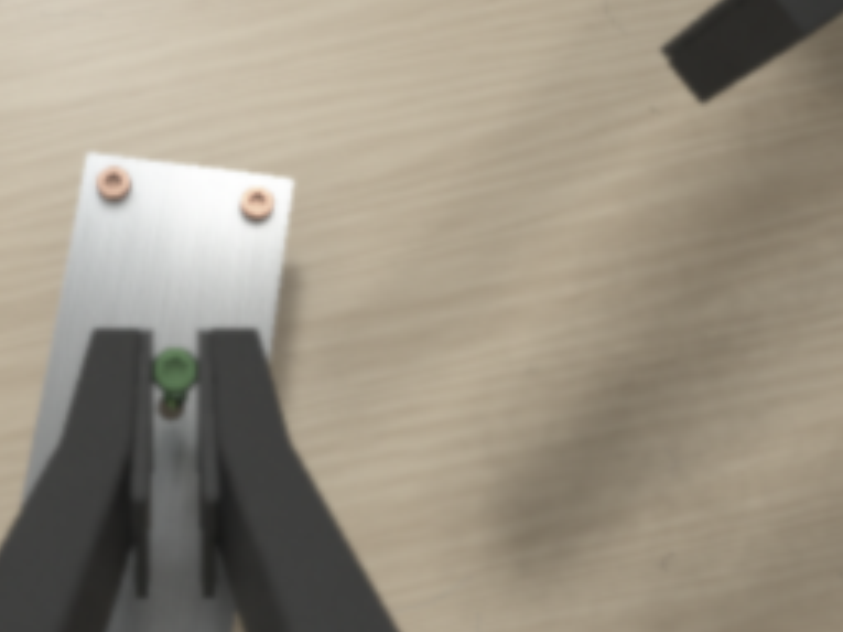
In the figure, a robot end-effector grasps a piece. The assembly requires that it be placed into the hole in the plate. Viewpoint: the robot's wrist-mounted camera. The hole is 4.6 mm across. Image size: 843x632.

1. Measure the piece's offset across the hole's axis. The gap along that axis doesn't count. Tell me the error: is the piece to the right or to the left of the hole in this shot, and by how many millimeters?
To the right, 0.8 millimeters

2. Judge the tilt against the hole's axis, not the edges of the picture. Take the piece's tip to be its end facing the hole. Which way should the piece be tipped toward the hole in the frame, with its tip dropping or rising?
dropping
